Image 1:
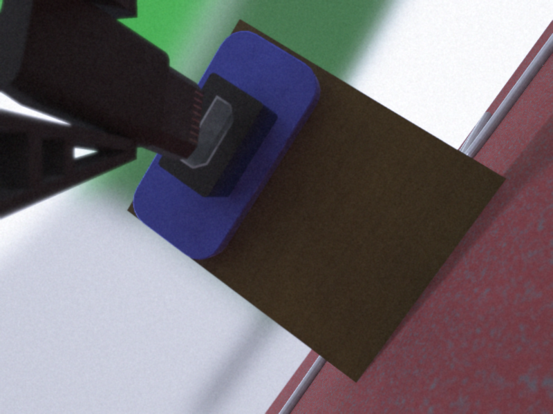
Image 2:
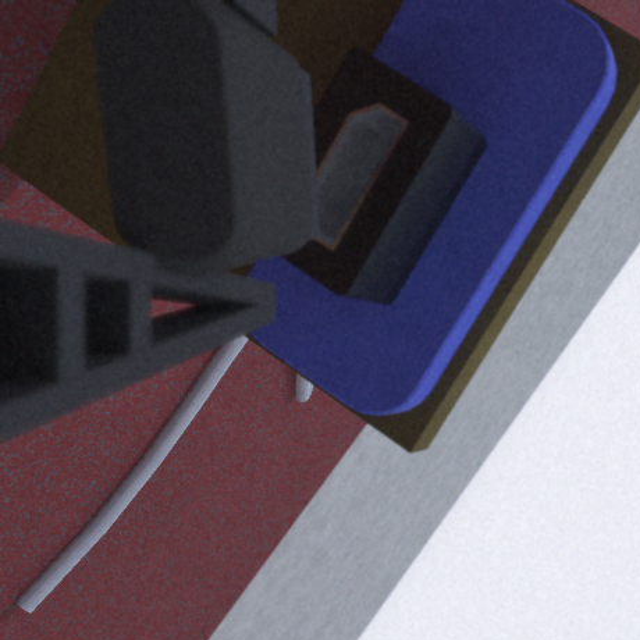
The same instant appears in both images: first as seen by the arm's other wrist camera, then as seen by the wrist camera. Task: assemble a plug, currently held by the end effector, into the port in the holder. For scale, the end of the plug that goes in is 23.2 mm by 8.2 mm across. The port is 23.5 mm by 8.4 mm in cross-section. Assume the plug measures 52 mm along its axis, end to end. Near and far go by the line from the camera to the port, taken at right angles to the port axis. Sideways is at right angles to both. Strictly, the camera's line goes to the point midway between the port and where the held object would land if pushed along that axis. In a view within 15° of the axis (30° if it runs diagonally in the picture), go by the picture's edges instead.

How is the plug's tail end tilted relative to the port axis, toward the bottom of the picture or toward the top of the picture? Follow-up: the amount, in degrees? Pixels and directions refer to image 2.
3° down

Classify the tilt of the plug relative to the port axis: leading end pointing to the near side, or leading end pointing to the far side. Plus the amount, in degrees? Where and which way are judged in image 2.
19° to the far side

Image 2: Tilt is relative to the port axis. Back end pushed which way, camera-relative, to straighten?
Away from the camera.

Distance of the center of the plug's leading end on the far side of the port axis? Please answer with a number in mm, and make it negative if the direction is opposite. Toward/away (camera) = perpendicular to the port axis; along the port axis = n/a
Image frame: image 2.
0.6

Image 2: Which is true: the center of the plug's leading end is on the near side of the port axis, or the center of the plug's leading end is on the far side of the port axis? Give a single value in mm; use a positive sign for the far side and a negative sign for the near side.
0.6

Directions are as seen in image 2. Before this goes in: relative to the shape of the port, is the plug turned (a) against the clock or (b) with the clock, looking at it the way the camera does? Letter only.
a

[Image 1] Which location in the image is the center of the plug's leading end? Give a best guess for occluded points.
(190, 121)

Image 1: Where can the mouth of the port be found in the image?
(208, 135)

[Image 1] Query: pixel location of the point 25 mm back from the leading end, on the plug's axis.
(123, 86)

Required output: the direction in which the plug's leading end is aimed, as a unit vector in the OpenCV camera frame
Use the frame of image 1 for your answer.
[0.50, 0.17, 0.85]

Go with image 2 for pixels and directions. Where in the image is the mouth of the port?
(347, 172)

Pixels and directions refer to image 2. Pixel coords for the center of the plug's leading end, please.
(287, 158)

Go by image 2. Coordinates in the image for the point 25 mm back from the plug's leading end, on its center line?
(243, 148)

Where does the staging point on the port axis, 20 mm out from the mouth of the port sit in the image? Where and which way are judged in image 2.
(288, 141)

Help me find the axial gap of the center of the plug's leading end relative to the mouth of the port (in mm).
17.6

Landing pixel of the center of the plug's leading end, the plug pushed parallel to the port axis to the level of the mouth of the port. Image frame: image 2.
(339, 183)

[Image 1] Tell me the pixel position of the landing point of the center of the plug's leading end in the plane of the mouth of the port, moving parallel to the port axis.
(213, 130)
